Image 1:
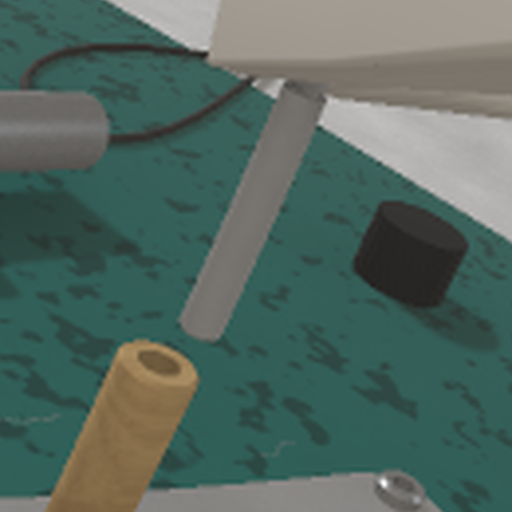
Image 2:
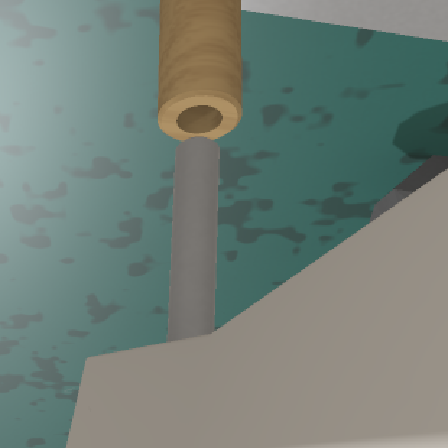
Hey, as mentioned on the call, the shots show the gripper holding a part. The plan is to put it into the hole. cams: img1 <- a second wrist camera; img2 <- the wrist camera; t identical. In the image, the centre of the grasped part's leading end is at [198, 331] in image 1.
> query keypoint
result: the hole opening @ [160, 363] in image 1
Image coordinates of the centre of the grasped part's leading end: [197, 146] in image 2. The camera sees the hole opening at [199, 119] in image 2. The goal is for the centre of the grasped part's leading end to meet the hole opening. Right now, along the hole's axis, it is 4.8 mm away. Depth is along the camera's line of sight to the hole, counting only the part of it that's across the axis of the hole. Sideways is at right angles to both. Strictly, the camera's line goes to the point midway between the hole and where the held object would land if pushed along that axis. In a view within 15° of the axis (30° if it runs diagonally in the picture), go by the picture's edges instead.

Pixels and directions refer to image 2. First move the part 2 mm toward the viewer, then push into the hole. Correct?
Not yet. That move goes the wrong way. Shift the part 2 mm away from the viewer. Then slide it straight in.
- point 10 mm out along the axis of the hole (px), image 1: [202, 269]
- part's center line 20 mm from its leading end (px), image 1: [289, 128]
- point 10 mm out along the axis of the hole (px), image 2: [198, 205]
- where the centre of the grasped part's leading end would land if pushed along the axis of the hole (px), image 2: [197, 106]
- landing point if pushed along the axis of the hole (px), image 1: [177, 375]
